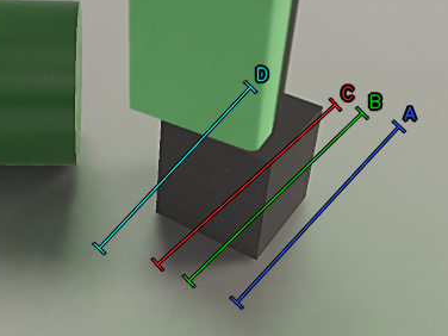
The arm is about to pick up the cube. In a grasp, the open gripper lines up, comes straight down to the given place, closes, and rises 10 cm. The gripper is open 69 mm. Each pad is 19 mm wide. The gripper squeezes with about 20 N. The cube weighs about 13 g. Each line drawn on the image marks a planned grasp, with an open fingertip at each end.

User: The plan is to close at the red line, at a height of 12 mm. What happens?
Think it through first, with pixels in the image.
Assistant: Open fingertips: (157, 264) and (335, 104)
Way in: clear.
The fingers overlap it by 12 mm from their tips.
Width at the pads: 24 mm
Once gripped, the pads press on it head-on.
Weight: about 13 g
Center of mass: (237, 160), 6 mm horizontally from the middle of where it's gripped
The pads can hold that.
Answer: It's held firmly, and lifts cleanly.
